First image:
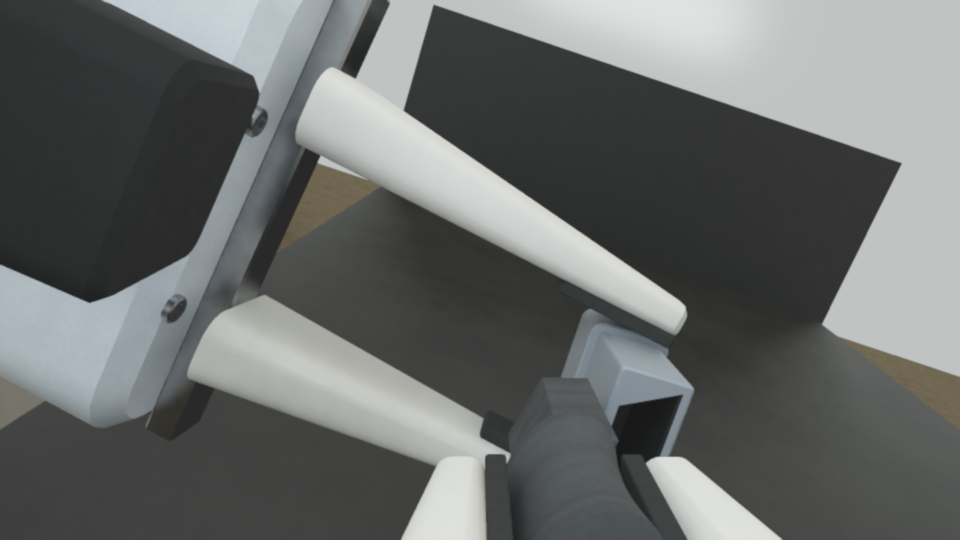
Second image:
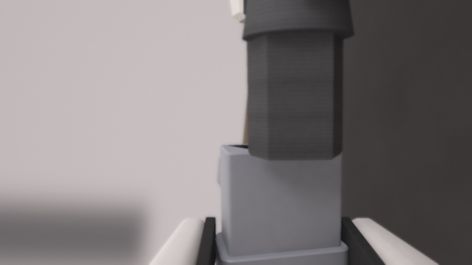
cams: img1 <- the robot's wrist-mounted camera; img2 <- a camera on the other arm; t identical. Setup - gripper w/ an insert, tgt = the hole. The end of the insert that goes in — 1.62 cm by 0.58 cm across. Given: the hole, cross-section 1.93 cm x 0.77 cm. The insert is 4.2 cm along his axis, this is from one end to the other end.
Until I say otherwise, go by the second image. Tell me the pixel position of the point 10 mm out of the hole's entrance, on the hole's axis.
(278, 98)
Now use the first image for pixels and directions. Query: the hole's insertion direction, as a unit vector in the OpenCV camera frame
[0.02, -0.16, 0.99]
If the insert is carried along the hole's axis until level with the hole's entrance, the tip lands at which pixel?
(541, 412)
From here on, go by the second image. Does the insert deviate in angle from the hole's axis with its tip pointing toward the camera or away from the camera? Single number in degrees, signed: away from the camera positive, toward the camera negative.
-1
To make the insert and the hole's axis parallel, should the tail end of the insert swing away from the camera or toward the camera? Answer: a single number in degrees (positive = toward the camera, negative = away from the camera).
1
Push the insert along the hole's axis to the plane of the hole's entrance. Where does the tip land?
(297, 158)
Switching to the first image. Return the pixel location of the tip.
(541, 413)
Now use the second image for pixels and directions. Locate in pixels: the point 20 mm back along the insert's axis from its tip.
(297, 33)
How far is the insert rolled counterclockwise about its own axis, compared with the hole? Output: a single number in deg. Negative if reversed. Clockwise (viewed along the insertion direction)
-12
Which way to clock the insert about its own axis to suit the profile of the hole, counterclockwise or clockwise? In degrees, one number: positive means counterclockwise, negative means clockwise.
12
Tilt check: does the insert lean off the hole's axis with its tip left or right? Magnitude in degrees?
0°
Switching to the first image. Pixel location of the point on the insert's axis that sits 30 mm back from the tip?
(568, 523)
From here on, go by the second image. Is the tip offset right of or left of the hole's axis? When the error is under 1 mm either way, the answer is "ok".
right
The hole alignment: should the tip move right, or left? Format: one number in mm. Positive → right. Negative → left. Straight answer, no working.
-3.5
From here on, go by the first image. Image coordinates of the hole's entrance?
(632, 449)
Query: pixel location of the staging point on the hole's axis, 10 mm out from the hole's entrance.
(648, 480)
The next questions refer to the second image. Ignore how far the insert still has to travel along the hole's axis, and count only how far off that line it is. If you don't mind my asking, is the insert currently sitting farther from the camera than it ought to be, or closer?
closer
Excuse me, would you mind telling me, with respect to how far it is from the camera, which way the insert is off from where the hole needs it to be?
Too near the camera
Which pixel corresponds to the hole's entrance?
(278, 146)
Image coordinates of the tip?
(297, 157)
